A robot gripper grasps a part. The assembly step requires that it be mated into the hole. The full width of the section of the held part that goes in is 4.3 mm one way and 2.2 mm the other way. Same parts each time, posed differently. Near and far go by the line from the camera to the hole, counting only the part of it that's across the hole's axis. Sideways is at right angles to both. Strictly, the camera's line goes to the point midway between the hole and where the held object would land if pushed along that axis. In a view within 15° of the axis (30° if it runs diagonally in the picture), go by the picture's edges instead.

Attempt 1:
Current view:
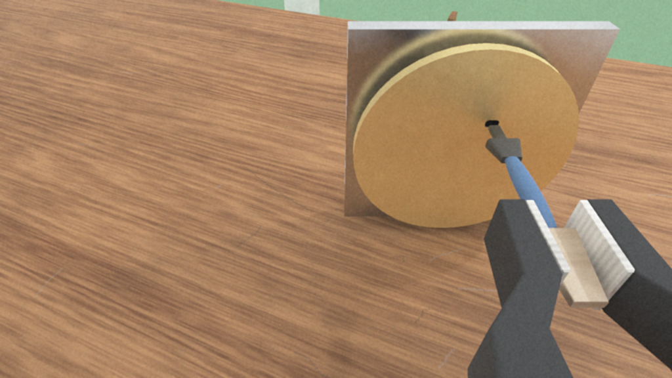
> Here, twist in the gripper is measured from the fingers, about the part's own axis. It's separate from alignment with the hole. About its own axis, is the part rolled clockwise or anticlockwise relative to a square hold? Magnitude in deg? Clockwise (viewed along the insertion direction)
0°

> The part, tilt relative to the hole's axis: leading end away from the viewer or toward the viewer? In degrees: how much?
0°

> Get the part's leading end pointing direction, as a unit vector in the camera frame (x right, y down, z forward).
[0.00, -0.68, 0.74]

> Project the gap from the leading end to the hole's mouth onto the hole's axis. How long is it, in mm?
2.6 mm

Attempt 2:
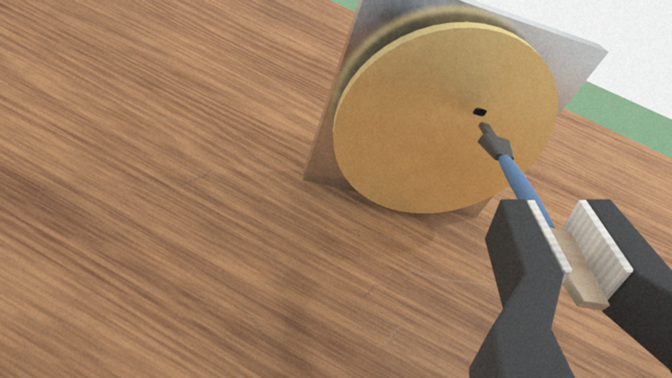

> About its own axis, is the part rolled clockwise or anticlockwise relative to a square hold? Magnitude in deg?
20° clockwise

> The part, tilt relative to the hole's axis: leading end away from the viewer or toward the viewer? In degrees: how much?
3° toward

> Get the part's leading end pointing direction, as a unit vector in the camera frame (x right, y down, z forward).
[-0.07, -0.69, 0.72]

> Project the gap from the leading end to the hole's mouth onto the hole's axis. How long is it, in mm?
6.8 mm

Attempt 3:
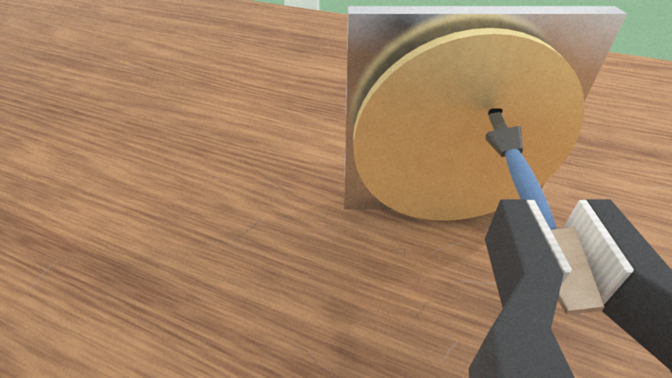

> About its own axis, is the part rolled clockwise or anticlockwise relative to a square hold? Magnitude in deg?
14° anticlockwise

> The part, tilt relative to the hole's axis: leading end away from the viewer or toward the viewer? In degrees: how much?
6° toward

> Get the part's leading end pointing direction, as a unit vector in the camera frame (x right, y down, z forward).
[-0.02, -0.76, 0.65]

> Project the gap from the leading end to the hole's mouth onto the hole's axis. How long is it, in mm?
3.0 mm

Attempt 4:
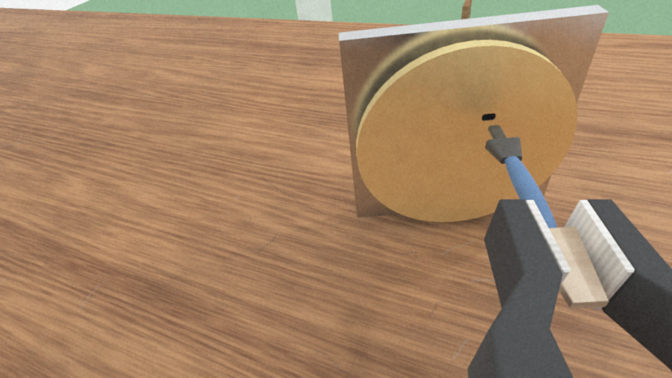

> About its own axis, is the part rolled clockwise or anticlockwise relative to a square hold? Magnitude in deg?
6° anticlockwise

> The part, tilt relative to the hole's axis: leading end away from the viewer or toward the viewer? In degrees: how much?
0°

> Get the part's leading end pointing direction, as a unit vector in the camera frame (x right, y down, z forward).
[0.00, -0.68, 0.74]

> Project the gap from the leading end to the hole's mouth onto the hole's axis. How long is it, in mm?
6.8 mm

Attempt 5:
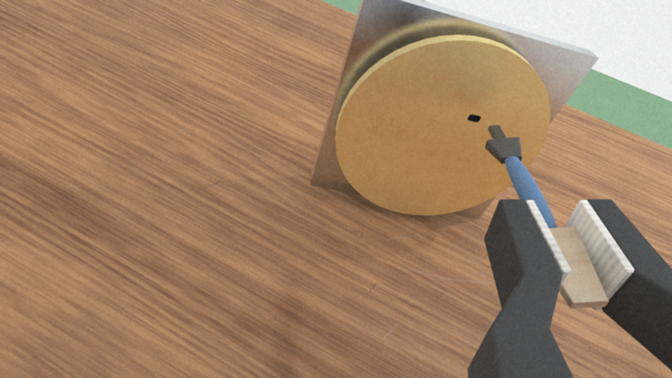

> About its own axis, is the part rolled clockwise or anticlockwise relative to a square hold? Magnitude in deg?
6° anticlockwise

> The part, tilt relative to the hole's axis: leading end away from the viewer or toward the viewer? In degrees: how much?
1° toward

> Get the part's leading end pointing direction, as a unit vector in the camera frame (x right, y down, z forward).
[0.00, -0.68, 0.74]

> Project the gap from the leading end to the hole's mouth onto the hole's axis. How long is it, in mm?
11.2 mm

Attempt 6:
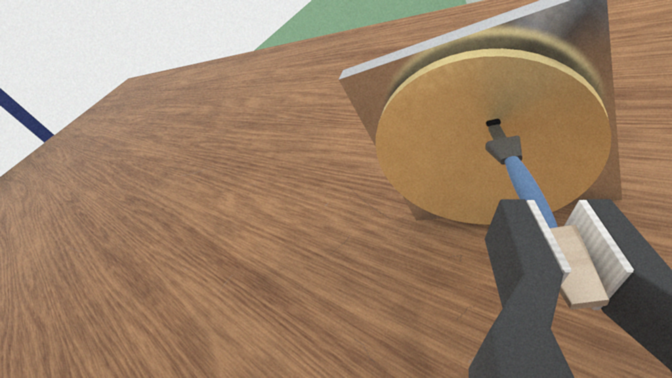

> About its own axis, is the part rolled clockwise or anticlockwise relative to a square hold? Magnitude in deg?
14° anticlockwise

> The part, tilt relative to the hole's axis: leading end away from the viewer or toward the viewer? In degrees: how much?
2° away

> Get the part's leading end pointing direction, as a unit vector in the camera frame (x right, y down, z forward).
[0.00, -0.68, 0.74]

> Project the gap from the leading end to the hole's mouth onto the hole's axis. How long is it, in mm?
1.6 mm

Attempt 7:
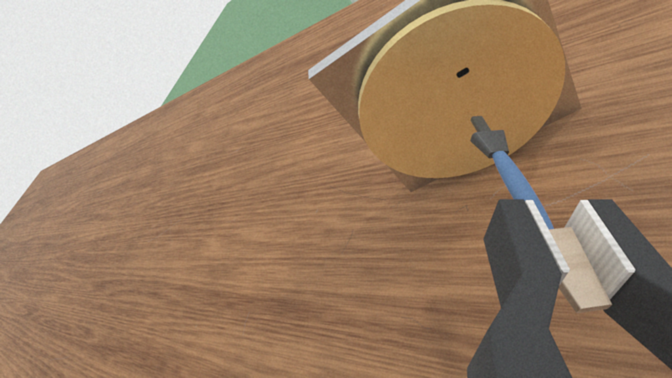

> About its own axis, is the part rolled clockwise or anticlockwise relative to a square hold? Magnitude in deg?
0°

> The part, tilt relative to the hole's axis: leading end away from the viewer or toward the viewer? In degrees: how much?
4° toward

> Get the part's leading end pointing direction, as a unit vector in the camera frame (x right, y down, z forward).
[-0.14, -0.73, 0.66]

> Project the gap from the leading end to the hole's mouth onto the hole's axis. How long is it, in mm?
26.5 mm

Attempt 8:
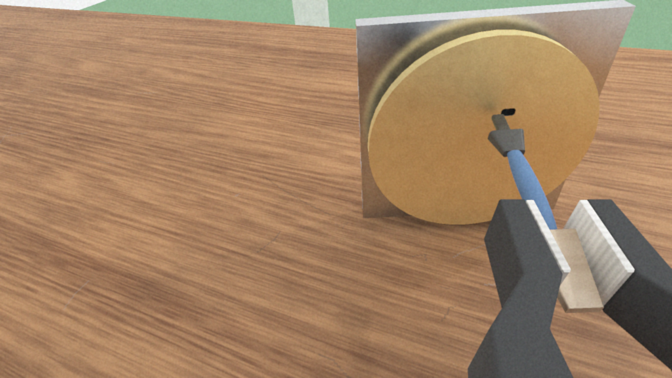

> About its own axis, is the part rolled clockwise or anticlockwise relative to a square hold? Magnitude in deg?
5° anticlockwise

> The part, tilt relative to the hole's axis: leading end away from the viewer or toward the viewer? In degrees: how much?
6° toward

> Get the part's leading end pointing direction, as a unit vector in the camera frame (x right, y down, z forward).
[0.00, -0.75, 0.66]

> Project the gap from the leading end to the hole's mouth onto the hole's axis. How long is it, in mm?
3.2 mm
